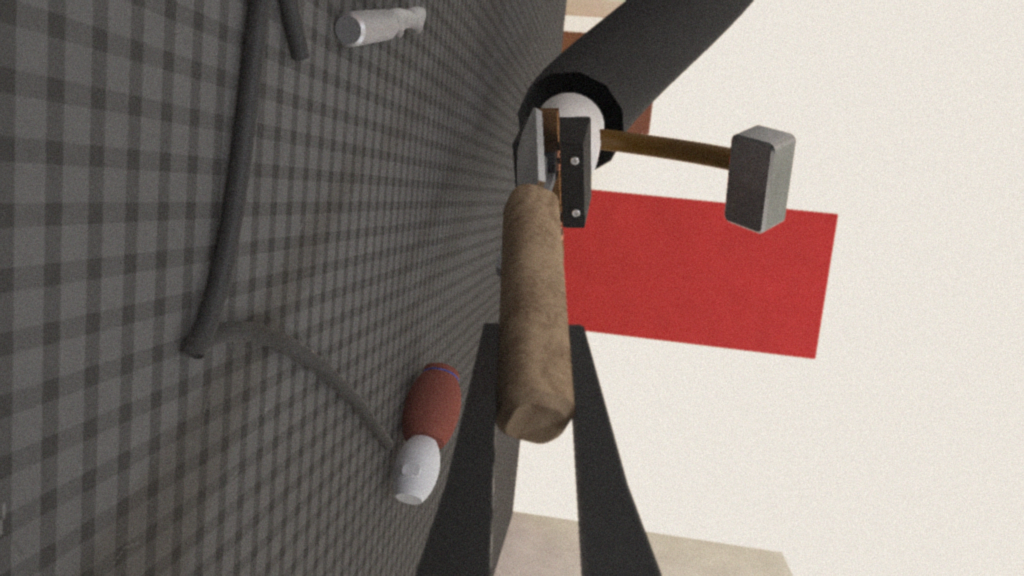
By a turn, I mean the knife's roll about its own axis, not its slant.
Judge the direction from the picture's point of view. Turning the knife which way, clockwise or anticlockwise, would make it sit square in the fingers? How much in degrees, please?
anticlockwise, 20°

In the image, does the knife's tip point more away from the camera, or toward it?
away
